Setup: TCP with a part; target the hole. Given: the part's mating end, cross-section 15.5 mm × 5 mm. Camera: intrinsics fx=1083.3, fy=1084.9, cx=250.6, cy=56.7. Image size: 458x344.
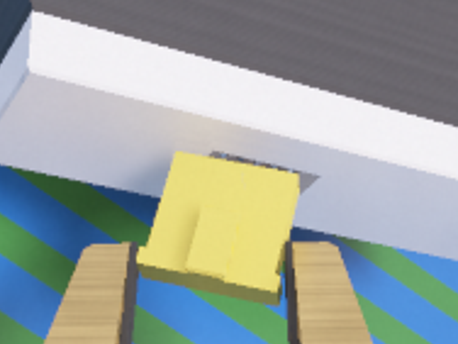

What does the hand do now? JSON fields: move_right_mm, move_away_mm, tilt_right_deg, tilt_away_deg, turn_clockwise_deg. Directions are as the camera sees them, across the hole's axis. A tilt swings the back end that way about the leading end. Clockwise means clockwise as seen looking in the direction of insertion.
{"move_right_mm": 2.5, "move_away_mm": 5.6, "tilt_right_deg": 17, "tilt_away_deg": -6, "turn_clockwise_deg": 32}
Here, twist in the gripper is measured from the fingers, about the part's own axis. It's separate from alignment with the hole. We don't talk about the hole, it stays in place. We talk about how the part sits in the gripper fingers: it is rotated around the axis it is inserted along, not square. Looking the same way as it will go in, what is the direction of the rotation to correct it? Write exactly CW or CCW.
CW
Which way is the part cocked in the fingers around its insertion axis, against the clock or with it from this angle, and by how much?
Against the clock, 5°
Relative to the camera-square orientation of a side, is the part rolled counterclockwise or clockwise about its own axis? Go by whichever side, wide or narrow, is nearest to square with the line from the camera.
counterclockwise
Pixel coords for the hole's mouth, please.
[258, 173]
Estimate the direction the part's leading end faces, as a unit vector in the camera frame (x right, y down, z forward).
[0.23, -0.84, 0.49]
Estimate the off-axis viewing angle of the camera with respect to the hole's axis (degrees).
60°
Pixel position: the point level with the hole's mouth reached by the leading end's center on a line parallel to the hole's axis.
[237, 152]
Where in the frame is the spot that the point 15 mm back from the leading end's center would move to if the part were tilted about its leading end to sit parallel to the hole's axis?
[244, 281]
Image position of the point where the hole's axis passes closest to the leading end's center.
[259, 190]
